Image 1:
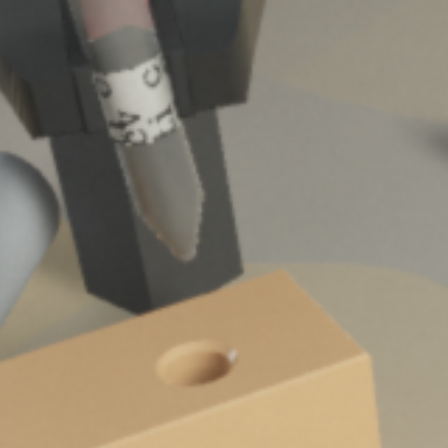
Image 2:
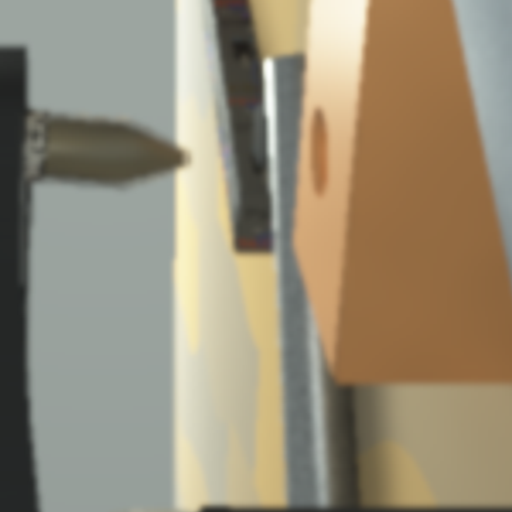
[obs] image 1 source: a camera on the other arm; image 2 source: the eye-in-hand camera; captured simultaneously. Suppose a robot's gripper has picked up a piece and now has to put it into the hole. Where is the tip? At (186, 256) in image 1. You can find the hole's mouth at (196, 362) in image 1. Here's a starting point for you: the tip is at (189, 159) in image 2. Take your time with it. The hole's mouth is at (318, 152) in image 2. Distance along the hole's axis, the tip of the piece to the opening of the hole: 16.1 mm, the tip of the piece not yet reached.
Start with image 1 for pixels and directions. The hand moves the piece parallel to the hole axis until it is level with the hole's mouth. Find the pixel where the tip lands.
(207, 361)
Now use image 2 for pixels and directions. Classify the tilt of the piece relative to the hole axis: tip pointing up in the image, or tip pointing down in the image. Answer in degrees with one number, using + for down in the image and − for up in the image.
4
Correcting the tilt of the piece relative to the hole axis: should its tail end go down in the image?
yes
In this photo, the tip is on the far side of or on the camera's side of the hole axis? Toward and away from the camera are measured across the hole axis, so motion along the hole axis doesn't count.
far side
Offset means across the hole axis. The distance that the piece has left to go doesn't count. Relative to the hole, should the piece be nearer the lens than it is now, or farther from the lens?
Nearer
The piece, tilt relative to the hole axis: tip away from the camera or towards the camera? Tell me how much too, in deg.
away, 4 deg
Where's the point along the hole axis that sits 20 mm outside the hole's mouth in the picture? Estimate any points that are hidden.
(159, 151)
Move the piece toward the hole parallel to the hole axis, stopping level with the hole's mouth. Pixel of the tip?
(317, 160)
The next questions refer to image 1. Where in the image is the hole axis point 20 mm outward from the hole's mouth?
(170, 231)
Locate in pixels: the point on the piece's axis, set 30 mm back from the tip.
(117, 35)
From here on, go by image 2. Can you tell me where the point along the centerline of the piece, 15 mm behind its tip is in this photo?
(71, 149)
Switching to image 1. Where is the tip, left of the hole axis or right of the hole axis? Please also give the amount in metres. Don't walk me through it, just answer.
right, 0.0015 m
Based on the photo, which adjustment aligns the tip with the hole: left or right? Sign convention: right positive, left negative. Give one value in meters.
-0.0015
